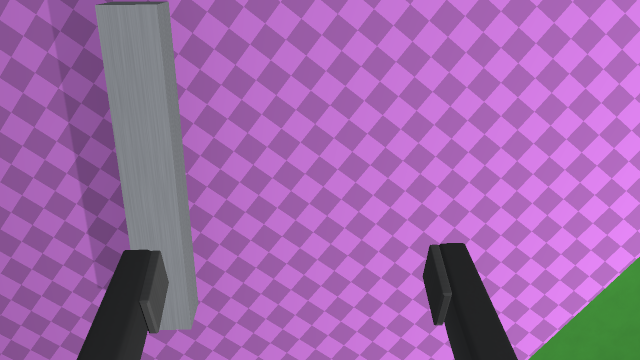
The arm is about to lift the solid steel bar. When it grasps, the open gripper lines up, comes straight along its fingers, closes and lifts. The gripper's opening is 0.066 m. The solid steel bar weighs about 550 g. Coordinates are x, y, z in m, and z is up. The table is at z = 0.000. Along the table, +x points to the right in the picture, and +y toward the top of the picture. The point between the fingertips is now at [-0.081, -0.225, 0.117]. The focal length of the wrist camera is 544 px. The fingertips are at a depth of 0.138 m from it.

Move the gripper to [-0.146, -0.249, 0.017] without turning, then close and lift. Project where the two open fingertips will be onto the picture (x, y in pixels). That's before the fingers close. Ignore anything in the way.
[69, 201] and [222, 198]

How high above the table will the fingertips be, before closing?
0.017 m

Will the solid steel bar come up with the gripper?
Yes.
